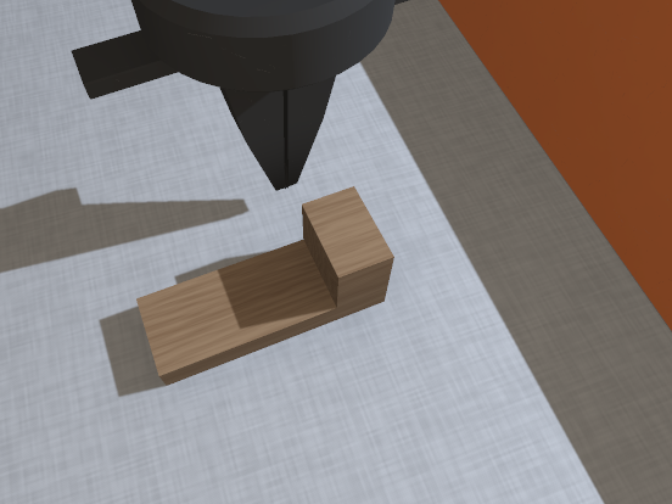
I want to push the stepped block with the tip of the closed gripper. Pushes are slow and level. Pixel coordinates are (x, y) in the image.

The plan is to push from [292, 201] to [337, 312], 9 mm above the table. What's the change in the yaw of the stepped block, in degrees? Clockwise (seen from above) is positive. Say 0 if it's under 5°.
40
